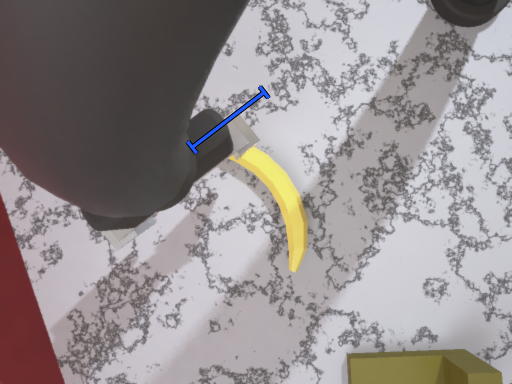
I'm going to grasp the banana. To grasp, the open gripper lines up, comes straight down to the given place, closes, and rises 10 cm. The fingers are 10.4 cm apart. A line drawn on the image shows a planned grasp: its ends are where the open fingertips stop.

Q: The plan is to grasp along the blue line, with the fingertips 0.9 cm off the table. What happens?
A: It slips out of the fingers as they lift.
